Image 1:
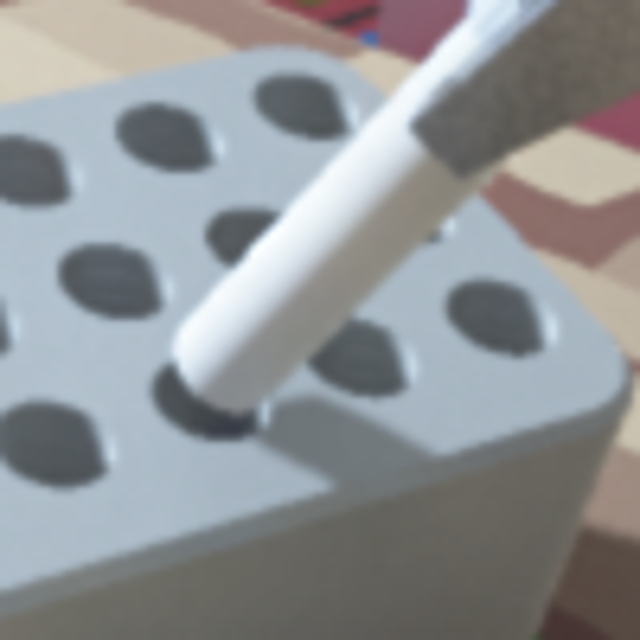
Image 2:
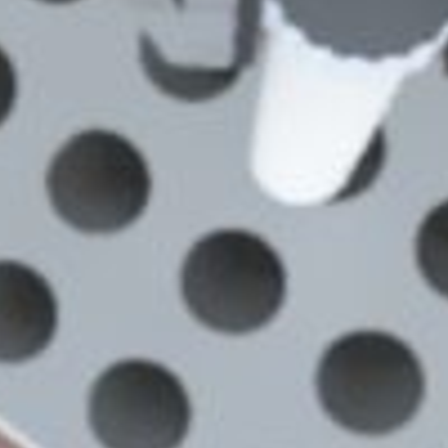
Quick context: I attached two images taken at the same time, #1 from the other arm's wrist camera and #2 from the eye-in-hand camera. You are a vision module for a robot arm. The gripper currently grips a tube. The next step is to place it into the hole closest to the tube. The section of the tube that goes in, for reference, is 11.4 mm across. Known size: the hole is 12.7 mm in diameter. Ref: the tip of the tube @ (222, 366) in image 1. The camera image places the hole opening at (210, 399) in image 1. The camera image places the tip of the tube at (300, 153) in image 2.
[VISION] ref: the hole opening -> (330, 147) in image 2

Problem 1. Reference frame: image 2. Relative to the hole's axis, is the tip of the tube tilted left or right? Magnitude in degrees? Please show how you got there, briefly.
Tip at (300, 153)
50 mm back along its center line: (341, 37)
If it were straight, that would be at (233, 242)
The difference has a component of 101.8 px right
At about 12.48 px/mm, that's 101.8 / 12.48 = 8.2 mm
Its back end leans asin(8.2 / 50) = 9° that way, so its tip points left
So: left, 9 degrees
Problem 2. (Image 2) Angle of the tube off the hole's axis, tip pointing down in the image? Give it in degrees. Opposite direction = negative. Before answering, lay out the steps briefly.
Tip at (300, 153)
50 mm back along its center line: (341, 37)
If it were straight, that would be at (233, 242)
The difference has a component of 201.8 px up in the image
At about 12.44 px/mm, that's 201.8 / 12.44 = 16.2 mm
Its back end leans asin(16.2 / 50) = 19° that way, so its tip points down in the image
So: 19
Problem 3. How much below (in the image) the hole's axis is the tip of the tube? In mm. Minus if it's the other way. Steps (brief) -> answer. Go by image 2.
Tip at (300, 153), hole at (330, 147)
Gap along the axis ≈ 2.0 mm
Pushed straight in, it lands at (302, 150)
Its miss has a component of 3.4 px down in the image
Scale that way ≈ 8.78 px/mm
Offset = 3.4 / 8.78 = 0.4 mm
So: 0.4
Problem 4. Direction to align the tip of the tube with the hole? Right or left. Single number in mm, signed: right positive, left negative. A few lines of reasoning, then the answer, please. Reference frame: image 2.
Tip at (300, 153), hole at (330, 147)
Gap along the axis ≈ 2.0 mm
Pushed straight in, it lands at (302, 150)
Its miss has a component of 27.8 px left
Scale that way ≈ 8.85 px/mm
Offset = 27.8 / 8.85 = 3.1 mm
So: 3.1
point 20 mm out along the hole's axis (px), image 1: (254, 254)
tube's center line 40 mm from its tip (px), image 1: (410, 171)
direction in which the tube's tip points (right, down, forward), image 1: [-0.38, 0.48, 0.79]
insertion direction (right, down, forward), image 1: [-0.17, 0.75, 0.64]
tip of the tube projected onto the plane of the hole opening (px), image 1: (218, 380)
